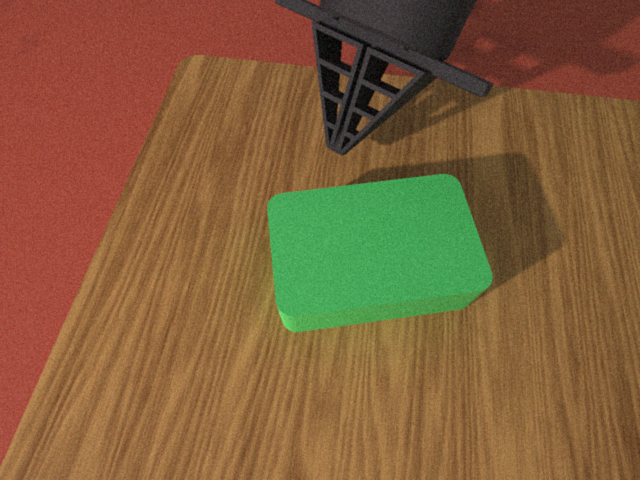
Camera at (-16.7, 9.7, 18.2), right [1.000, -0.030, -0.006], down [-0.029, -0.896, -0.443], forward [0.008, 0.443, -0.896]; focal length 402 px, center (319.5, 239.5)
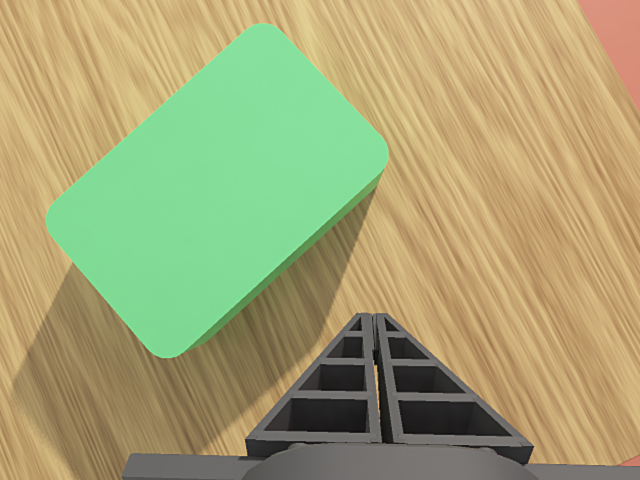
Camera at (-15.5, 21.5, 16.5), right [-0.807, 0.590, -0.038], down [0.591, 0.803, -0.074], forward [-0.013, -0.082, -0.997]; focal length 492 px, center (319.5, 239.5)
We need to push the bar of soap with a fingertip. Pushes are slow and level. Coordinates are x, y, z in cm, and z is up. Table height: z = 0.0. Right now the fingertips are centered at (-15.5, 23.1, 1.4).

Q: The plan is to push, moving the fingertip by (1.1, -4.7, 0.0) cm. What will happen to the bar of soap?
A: It slides along with almost no turn.

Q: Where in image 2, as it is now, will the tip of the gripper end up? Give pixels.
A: (253, 219)

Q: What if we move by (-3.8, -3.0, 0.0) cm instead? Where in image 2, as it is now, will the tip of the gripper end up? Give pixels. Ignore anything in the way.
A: (412, 168)
